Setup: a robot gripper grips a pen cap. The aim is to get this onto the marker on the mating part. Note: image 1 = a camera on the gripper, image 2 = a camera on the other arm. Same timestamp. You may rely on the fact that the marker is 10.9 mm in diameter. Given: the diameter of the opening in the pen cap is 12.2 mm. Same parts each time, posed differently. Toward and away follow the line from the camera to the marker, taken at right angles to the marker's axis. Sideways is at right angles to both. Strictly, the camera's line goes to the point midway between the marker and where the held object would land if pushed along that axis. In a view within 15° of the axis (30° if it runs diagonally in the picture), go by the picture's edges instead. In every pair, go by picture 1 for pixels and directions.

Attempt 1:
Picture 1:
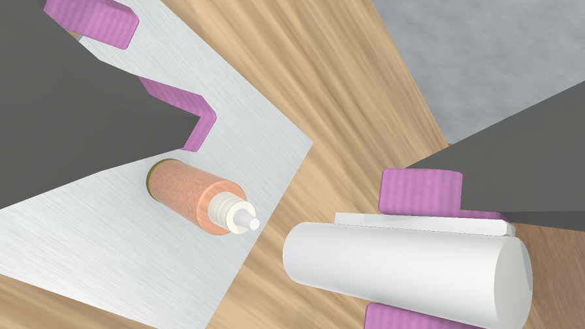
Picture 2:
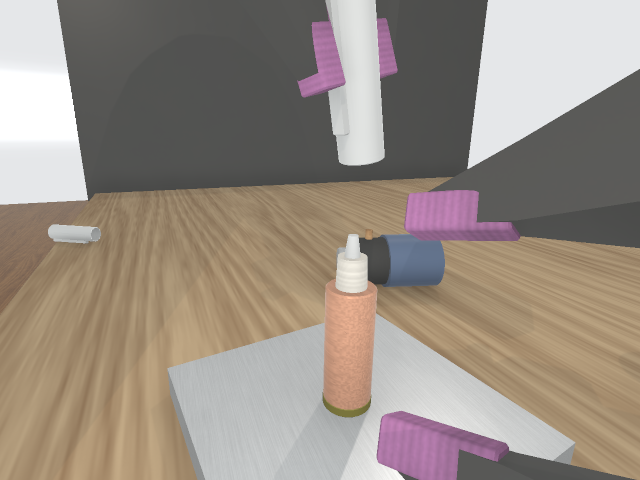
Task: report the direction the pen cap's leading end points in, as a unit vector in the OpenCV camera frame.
[-0.65, 0.05, 0.75]

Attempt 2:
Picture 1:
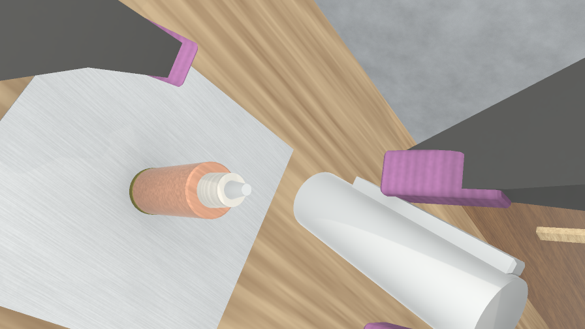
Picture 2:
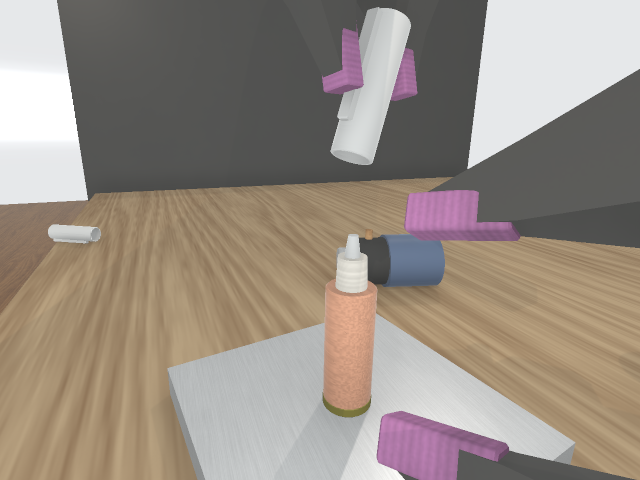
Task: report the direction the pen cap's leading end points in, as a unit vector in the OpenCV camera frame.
[-0.55, -0.33, 0.77]

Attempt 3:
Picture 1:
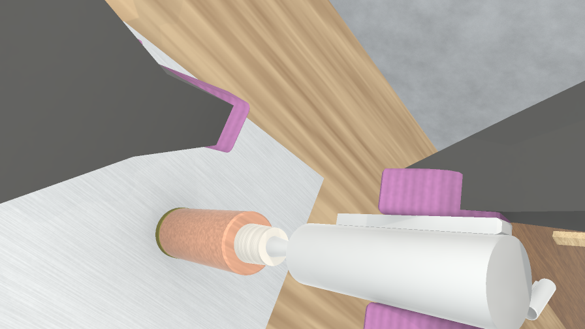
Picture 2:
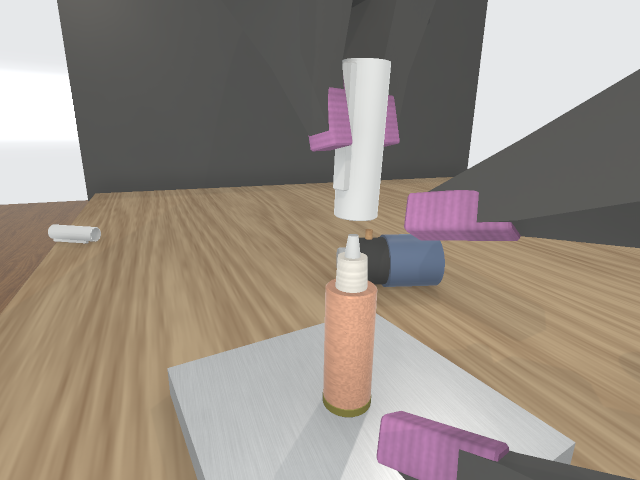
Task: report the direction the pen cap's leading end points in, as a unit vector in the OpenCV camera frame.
[-0.61, 0.07, 0.79]
